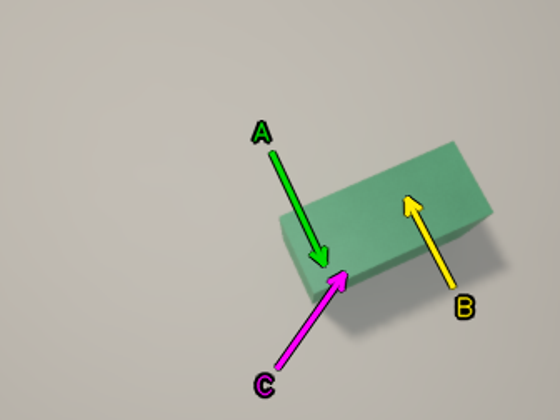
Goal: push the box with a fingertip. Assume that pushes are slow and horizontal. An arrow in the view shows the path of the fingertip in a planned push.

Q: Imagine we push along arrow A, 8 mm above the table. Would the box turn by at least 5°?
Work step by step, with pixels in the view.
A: The push goes from [272, 153] to [323, 263].
In the view, it goes mostly down.
The center of mass is at [378, 227]. Projected to the push's height, it's at [374, 234].
The push's line passes left of the center of mass.
Pushing down, left of the center of mass, turns it counterclockwise.
Answer: Yes
